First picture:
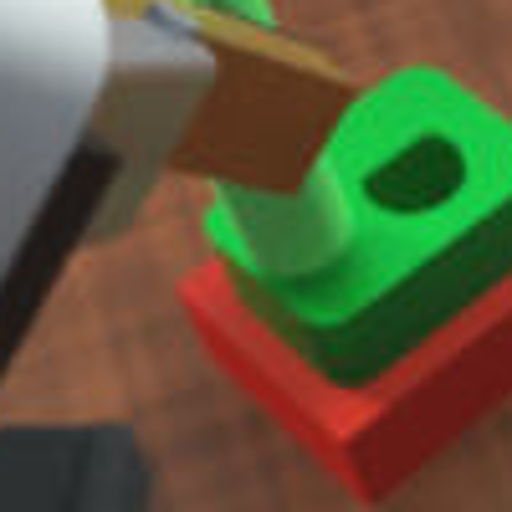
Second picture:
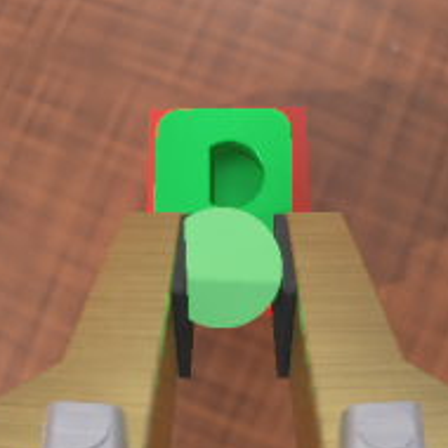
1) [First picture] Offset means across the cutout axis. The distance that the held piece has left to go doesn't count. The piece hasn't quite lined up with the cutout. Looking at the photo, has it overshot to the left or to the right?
It has overshot to the left.
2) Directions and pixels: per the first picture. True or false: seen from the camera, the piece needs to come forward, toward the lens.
False
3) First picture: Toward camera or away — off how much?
7 mm toward the camera.
